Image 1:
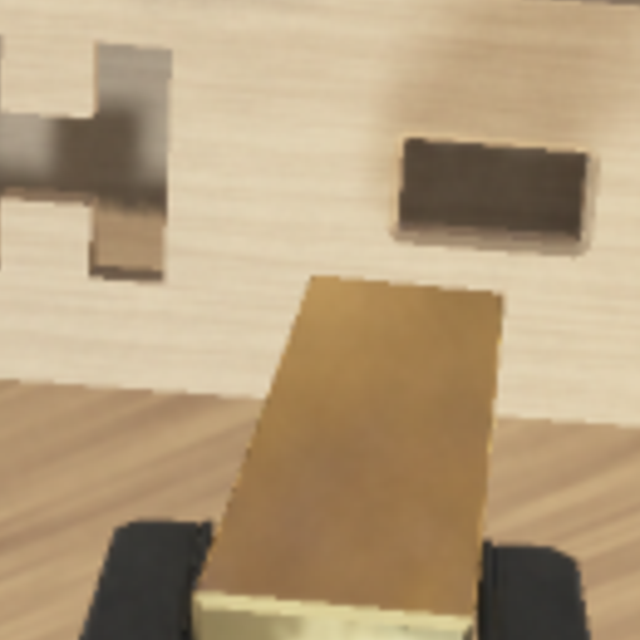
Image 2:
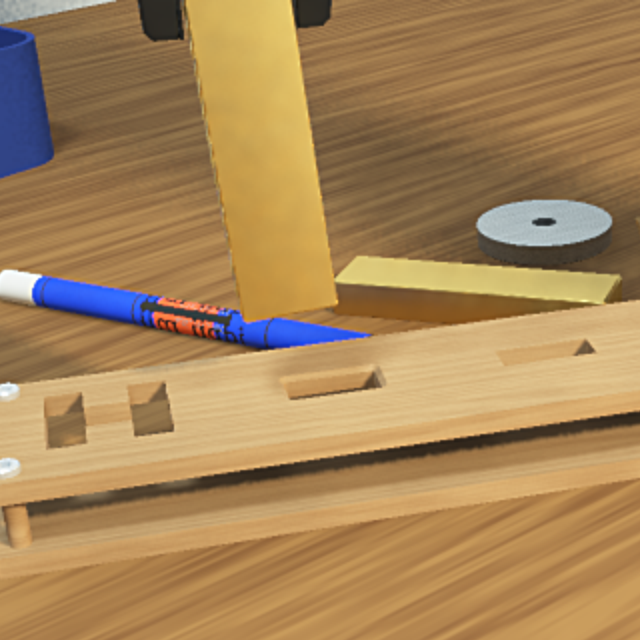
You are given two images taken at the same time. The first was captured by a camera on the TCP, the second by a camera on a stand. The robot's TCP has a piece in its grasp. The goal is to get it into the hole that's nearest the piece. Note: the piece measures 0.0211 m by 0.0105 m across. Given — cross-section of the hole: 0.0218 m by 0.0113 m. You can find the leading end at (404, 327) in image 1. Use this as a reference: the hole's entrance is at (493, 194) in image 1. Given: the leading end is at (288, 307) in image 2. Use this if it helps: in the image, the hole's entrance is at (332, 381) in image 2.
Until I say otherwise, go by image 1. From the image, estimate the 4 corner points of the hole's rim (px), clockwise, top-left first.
(403, 139), (591, 155), (581, 248), (396, 233)
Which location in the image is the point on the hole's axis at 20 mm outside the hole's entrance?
(498, 245)
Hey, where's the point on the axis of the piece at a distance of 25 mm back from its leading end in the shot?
(387, 408)
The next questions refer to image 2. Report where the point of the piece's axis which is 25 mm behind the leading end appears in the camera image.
(269, 199)
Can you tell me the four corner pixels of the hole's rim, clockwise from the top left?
(282, 378), (373, 366), (383, 385), (289, 398)
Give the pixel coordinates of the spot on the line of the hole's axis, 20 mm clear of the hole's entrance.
(325, 302)
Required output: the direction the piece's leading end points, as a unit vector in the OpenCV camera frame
[0.10, 0.87, 0.48]
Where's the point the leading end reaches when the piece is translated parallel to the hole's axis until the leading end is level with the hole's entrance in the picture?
(298, 403)
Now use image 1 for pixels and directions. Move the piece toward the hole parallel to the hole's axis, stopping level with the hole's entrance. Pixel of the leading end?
(406, 262)
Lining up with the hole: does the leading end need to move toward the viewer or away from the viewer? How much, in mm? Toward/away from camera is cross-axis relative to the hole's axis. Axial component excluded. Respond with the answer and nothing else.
7.9 mm toward
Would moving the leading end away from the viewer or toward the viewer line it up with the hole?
toward
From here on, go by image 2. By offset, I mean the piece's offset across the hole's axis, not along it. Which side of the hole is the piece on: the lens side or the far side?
the lens side
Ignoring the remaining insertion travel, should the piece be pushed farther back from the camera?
Yes.
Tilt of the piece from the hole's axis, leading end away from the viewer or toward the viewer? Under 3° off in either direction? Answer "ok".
ok
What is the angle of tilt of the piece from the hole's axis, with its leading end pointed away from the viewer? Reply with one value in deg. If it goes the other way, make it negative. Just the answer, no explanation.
0
